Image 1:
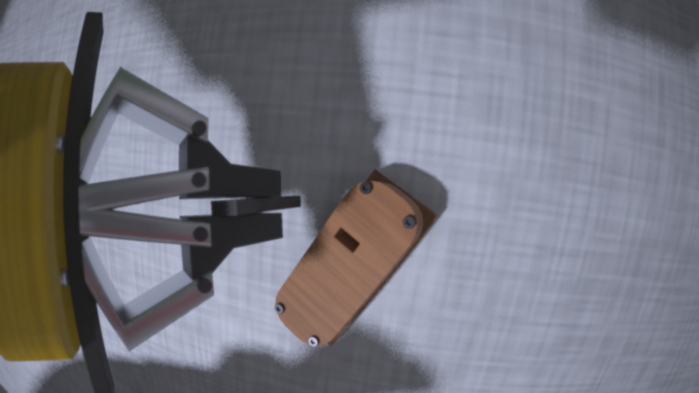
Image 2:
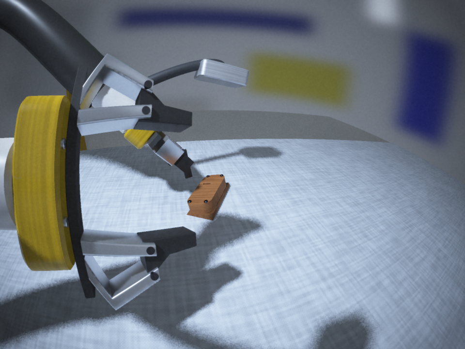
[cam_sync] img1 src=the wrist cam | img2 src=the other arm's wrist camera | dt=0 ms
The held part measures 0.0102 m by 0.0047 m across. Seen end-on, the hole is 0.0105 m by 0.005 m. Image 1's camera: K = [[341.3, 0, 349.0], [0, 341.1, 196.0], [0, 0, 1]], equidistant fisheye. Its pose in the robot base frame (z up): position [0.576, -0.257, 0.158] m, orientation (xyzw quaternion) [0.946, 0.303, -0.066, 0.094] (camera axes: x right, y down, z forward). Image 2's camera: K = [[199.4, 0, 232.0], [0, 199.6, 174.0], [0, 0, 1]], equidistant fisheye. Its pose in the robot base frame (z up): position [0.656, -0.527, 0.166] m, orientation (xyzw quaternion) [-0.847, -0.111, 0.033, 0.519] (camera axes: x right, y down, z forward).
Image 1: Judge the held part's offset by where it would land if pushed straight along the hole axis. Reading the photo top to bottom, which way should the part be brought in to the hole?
Toward the bottom

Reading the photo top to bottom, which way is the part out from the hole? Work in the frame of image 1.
Toward the top

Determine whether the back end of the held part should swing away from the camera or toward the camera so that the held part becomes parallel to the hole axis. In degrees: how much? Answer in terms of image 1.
1° away

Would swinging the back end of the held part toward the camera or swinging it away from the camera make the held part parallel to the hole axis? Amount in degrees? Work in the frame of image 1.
1° away

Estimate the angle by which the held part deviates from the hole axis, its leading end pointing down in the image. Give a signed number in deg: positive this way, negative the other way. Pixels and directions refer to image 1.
-2

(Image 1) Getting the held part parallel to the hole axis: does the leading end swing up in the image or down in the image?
Down

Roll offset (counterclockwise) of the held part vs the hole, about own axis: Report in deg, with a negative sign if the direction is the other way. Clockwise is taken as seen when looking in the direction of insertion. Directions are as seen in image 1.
39

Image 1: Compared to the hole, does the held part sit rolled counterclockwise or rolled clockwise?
Counterclockwise

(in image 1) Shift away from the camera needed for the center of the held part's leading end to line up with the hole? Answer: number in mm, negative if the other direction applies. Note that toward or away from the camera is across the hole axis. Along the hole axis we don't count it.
-17.4

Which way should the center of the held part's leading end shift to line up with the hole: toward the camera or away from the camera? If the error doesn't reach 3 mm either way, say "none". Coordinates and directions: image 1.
Toward
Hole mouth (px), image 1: (346, 239)
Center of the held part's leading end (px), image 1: (289, 201)
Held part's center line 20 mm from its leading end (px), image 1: (261, 204)
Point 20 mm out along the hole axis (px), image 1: (325, 246)
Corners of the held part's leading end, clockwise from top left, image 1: (278, 196), (300, 195), (301, 207), (279, 207)
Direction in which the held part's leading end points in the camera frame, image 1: [0.34, -0.03, 0.94]
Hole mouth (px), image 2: (206, 183)
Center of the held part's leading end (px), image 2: (188, 177)
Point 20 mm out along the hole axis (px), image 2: (203, 170)
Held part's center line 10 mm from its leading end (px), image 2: (187, 170)
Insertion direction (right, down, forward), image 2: [0.17, 0.90, 0.41]
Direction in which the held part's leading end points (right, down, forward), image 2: [0.13, 0.90, 0.43]
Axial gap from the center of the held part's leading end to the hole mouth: 11.1 mm
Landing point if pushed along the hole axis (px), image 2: (190, 184)
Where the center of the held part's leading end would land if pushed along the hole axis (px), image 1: (303, 201)
